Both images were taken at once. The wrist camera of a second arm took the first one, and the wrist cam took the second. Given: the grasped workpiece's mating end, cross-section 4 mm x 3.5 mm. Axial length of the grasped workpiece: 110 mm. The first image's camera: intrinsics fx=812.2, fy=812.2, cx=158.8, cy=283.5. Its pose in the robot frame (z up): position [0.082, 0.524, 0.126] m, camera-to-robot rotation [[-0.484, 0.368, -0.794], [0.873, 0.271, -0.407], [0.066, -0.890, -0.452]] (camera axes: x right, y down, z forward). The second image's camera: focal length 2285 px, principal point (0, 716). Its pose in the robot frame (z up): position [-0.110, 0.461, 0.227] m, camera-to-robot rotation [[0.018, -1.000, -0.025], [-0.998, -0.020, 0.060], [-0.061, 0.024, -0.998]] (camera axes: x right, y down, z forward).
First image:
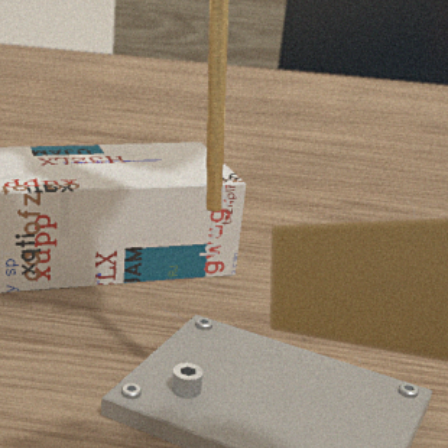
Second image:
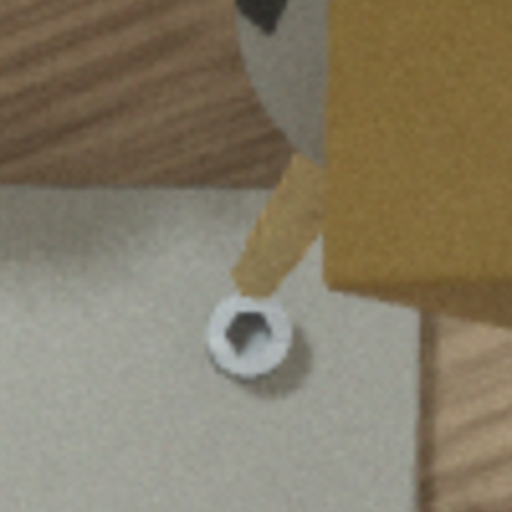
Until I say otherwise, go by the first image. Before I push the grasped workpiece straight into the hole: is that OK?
No. Swing the grasped workpiece's top 4° right, pivoting on its tip. Move the grasped workpiece 2 mm left and 1 mm to the near side. Then slide it straight in.
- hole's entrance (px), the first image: (188, 371)
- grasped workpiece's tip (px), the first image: (213, 209)
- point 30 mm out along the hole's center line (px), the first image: (198, 266)
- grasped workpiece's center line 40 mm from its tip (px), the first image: (218, 32)
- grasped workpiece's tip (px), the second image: (256, 275)
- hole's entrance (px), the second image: (249, 333)
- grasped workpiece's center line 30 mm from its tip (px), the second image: (316, 183)
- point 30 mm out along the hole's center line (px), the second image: (267, 280)
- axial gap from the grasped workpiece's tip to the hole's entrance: 45 mm
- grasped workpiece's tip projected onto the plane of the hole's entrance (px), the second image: (232, 355)
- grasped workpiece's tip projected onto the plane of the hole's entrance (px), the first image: (197, 369)
